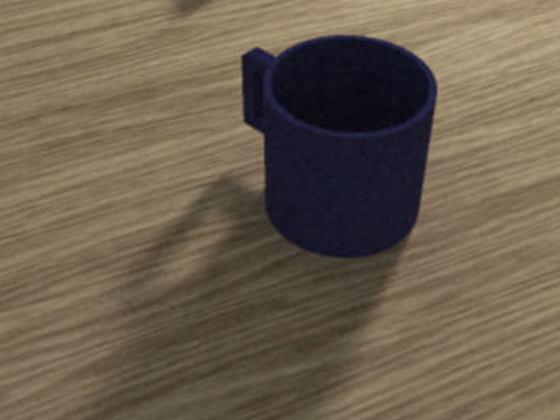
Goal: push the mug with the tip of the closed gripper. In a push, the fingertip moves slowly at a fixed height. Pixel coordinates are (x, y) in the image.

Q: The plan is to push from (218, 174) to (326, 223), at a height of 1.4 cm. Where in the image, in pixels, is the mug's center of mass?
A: (336, 150)

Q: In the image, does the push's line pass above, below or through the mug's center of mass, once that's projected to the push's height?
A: Below it

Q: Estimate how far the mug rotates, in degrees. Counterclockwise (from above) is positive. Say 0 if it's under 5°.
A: 42
